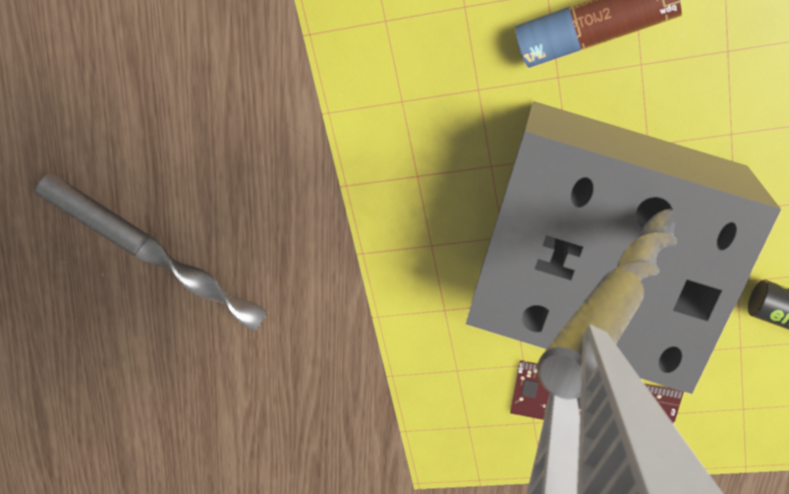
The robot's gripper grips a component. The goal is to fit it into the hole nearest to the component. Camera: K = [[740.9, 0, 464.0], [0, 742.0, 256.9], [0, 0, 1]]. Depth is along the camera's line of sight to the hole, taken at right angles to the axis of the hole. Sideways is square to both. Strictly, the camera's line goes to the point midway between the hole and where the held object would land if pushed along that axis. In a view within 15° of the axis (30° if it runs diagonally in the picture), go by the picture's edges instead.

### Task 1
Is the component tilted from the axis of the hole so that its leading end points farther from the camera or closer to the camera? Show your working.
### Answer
Leading end at x=666, y=225
50 mm back along its center line: x=637, y=267
If it were straight, that would be at x=685, y=281
The difference has a component of 23.6 px closer to the camera
At about 2.93 px/mm, that's 23.6 / 2.93 = 8.1 mm
Its back end leans asin(8.1 / 50) = 9° that way, so its leading end points farther from the camera
Answer: Farther
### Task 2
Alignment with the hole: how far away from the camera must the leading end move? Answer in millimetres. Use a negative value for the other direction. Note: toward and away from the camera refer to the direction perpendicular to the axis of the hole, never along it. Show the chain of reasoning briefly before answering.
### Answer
Leading end at x=666, y=225, hole at x=654, y=214
Gap along the axis ≈ 5.5 mm
Pushed straight in, it lands at x=665, y=220
Its miss has a component of 9.0 px farther from the camera
Scale that way ≈ 2.48 px/mm
Offset = 9.0 / 2.48 = 3.6 mm
Answer: -3.6
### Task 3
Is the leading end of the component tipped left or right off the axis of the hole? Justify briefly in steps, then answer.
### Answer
Leading end at x=666, y=225
50 mm back along its center line: x=637, y=267
If it were straight, that would be at x=685, y=281
The difference has a component of 41.0 px left
At about 3.3 px/mm, that's 41.0 / 3.3 = 12.4 mm
Its back end leans asin(12.4 / 50) = 14° that way, so its leading end points right
Answer: Right
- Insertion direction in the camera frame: [0.14, -0.39, 0.91]
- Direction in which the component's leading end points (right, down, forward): [0.42, -0.30, 0.86]
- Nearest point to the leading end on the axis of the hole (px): x=655, y=219
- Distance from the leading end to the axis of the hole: 4.8 mm
